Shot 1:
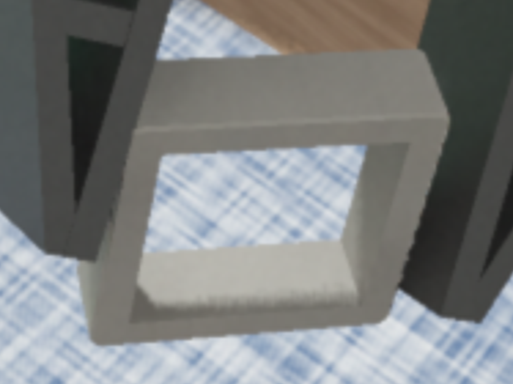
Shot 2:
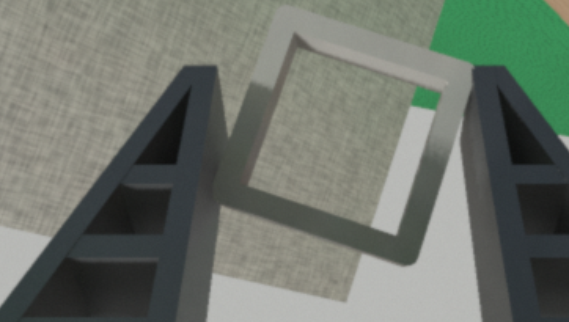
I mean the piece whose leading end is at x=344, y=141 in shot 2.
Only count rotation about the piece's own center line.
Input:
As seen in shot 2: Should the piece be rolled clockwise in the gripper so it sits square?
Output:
No

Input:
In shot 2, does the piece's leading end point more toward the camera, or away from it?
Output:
Away
